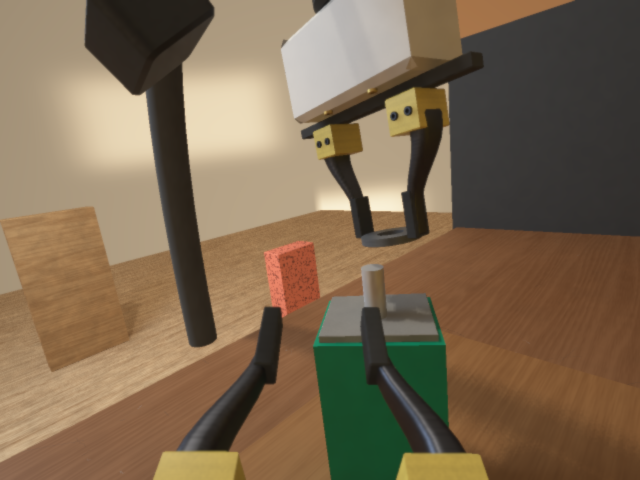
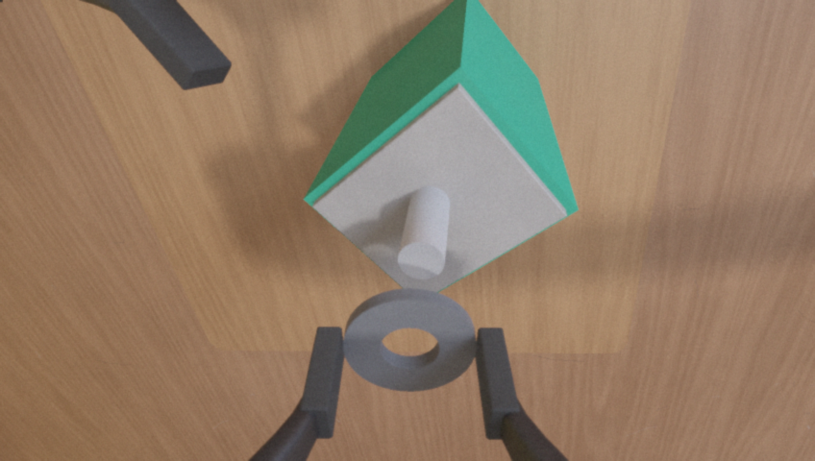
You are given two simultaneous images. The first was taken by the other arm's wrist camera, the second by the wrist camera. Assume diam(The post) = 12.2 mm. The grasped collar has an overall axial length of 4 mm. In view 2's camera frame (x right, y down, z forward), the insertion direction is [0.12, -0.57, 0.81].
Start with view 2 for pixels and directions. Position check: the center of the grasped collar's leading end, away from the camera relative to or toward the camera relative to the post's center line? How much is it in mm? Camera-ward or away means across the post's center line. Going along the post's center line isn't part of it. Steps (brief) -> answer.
View 2: leading end at (409, 336), post at (421, 261)
View 1: leading end at (391, 240), post at (372, 267)
Let g be the gap along the axis, d the offset away from view 2's camera, and s the offset to the right in view 2
s ≈ 0.0 mm
In view 2 it looks 19.5 mm out along the axis: 0.63 g + 0.78 d = 19.5
In view 1 it looks 14.4 mm out along the axis: 0.95 g + 0.2 d + 0.25 s = 14.4
Solving: g = 11.9 mm, d = 15.4 mm
So: 15.4 mm away
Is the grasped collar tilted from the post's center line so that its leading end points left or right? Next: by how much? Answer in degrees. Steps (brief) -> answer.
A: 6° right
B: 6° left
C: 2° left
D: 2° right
Leading end at (409, 336)
10 mm back along its center line: (409, 367)
If it were straight, that would be at (405, 367)
The difference has a component of 4.5 px right
At about 4.15 px/mm, that's 4.5 / 4.15 = 1.1 mm
Its tail end leans asin(1.1 / 10) = 6° that way, so its leading end points left
So: B
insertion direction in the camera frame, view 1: [0.12, 0.97, 0.23]
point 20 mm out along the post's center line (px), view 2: (412, 316)
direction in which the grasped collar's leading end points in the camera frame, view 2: [0.01, -0.57, 0.82]
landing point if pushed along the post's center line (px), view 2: (414, 304)
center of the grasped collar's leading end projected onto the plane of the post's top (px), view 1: (393, 260)
